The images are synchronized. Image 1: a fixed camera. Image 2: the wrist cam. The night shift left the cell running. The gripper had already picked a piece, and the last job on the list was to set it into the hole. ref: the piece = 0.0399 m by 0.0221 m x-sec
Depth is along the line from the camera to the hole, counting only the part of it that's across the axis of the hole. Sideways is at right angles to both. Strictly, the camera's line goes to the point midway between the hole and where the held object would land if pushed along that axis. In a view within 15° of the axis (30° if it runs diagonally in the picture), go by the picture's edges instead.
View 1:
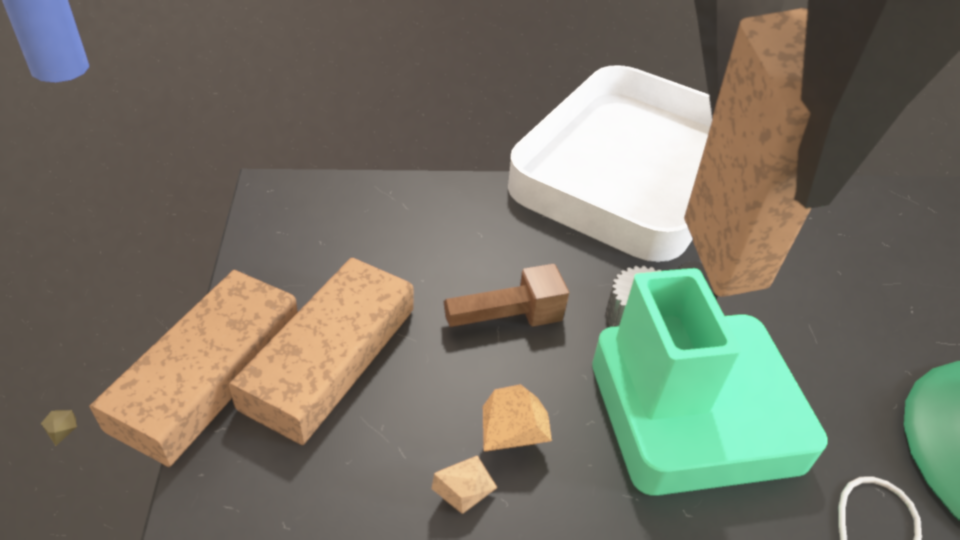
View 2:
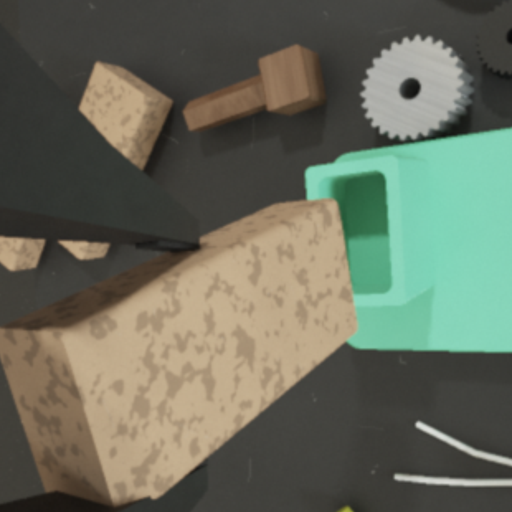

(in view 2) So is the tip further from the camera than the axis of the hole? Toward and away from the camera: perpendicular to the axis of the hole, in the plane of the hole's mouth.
no

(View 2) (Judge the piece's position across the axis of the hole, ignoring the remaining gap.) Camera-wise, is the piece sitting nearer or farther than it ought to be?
nearer

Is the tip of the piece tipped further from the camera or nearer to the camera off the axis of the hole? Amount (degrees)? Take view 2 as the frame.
11 degrees nearer

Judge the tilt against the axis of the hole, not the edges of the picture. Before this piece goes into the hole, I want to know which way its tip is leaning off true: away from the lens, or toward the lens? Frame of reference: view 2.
Toward the lens

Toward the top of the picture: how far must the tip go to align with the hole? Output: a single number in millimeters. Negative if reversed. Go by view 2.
7.1

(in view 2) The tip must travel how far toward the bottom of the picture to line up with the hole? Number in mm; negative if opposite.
-7.1

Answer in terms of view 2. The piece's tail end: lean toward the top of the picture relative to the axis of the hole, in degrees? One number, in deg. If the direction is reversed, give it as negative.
-9
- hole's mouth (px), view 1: [685, 311]
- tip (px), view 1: [726, 249]
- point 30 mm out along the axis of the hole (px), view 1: [704, 262]
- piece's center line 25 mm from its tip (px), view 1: [741, 210]
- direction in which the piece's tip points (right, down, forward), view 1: [0.06, 0.54, 0.84]
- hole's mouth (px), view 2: [354, 235]
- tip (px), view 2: [313, 269]
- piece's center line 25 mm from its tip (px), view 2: [265, 299]
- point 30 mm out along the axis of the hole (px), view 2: [322, 242]
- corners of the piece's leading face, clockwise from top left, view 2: [268, 204], [336, 196], [359, 334], [293, 331]
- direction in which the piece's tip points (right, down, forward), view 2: [0.64, -0.36, 0.68]
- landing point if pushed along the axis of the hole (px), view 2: [361, 254]
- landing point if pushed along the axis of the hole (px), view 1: [696, 322]
